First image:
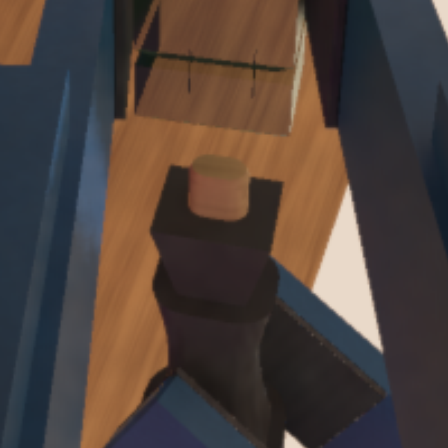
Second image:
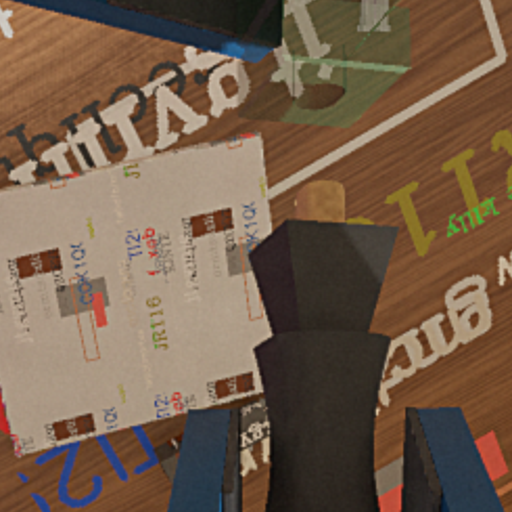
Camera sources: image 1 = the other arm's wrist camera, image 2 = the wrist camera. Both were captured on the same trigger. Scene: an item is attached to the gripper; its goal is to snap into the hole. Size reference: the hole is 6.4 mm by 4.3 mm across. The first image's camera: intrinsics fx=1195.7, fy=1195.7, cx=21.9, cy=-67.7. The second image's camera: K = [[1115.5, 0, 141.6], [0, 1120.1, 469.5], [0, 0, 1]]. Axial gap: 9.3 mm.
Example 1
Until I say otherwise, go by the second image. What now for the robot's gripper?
It's lined up and straight, so slide it straight in.
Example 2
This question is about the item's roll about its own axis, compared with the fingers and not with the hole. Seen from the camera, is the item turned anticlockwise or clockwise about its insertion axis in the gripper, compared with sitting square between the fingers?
Clockwise
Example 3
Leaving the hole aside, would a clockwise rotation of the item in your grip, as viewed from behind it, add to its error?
Yes
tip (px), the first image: (219, 167)
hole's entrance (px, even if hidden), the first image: (221, 91)
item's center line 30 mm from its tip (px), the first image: (213, 378)
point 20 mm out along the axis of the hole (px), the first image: (216, 248)
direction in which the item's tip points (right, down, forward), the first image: [-0.05, -0.89, -0.46]
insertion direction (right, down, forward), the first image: [-0.05, -0.89, -0.46]
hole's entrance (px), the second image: (319, 96)
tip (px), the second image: (319, 189)
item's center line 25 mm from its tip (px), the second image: (321, 447)
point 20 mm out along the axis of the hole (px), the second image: (320, 299)
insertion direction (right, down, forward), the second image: [0.01, -1.00, 0.08]
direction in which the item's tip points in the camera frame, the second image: [0.01, -1.00, 0.08]
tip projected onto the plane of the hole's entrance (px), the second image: (319, 96)
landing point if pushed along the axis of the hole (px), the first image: (221, 91)
